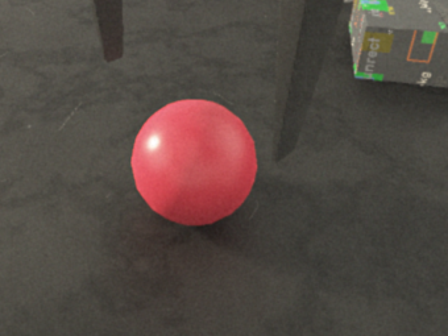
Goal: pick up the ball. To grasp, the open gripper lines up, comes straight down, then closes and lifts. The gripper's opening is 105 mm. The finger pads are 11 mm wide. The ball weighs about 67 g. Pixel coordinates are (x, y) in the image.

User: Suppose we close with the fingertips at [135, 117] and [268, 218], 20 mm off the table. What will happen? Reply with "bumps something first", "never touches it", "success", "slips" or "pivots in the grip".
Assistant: success
